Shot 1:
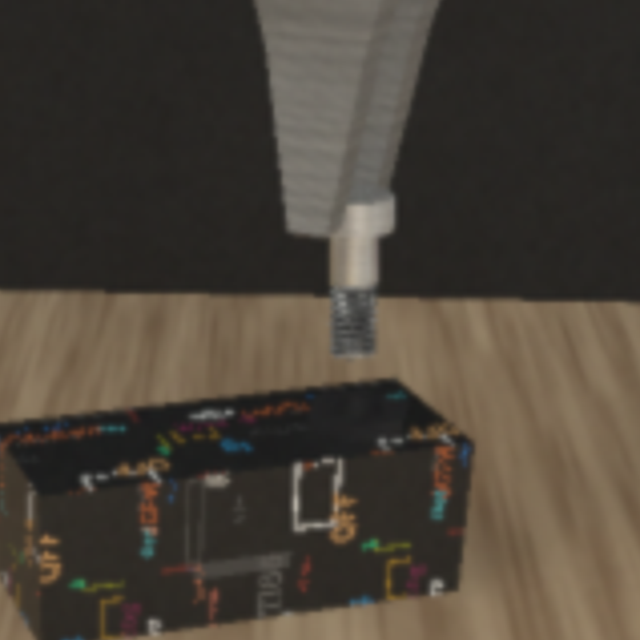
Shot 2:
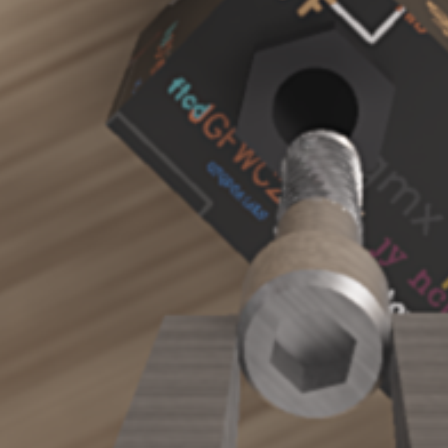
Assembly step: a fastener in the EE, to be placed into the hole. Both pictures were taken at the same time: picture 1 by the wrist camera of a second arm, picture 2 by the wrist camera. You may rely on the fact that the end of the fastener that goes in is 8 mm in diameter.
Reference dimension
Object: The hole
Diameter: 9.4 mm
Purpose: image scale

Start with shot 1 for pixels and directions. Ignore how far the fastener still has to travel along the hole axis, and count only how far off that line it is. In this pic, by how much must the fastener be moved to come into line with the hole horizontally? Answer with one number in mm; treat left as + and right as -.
-1.6 mm

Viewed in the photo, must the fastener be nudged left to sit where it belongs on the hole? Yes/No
No

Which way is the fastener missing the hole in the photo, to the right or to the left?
It's missing it to the left.

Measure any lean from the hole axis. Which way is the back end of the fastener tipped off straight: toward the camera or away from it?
The back end is tipped away from the camera.

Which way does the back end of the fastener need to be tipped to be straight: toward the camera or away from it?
The back end needs to be tipped toward the camera.

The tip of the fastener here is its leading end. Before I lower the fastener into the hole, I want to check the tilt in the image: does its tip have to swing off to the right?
No
